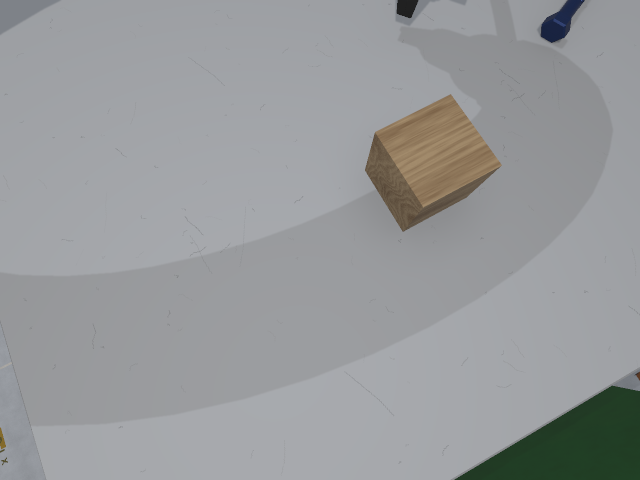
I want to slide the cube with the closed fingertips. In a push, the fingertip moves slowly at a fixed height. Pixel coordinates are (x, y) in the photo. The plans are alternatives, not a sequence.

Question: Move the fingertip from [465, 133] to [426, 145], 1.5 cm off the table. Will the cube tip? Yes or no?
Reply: No

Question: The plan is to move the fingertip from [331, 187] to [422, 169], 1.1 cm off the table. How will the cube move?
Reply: It slides, and turns clockwise by about 25° (seen from above).

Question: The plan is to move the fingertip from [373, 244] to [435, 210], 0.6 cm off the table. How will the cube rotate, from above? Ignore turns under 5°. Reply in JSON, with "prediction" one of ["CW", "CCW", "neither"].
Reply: {"prediction": "CCW"}

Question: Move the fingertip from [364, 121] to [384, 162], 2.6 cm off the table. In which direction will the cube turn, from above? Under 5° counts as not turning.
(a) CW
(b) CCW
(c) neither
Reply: b

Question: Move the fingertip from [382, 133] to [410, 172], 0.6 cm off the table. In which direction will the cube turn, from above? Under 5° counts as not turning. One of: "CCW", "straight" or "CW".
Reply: straight

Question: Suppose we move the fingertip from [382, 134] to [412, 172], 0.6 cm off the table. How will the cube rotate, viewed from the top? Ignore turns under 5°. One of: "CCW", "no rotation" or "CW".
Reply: no rotation

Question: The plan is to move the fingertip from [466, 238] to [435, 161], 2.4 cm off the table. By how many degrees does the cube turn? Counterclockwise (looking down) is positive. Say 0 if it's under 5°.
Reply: 28

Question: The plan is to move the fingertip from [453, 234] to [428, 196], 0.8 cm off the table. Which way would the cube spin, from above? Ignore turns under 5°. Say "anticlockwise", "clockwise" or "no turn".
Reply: no turn
